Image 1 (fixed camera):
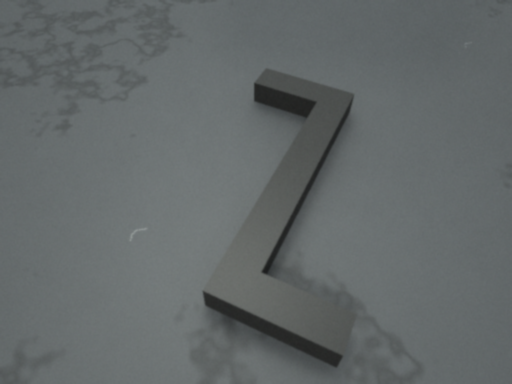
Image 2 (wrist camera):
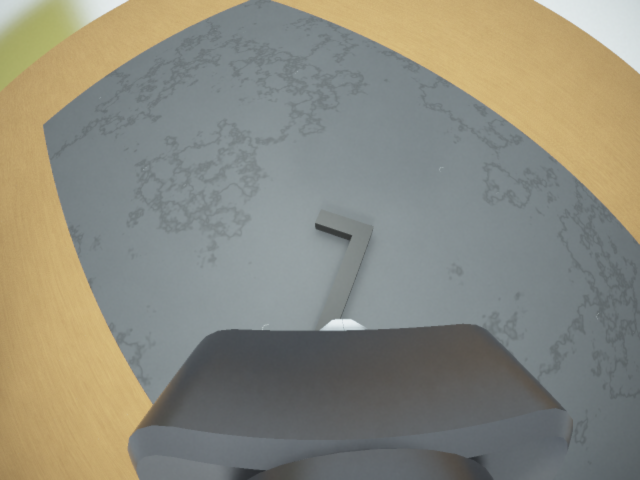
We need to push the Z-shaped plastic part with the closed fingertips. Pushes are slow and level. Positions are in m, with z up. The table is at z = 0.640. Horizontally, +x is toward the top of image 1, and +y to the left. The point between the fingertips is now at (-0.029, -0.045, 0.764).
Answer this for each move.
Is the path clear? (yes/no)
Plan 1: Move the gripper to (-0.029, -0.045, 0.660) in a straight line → yes
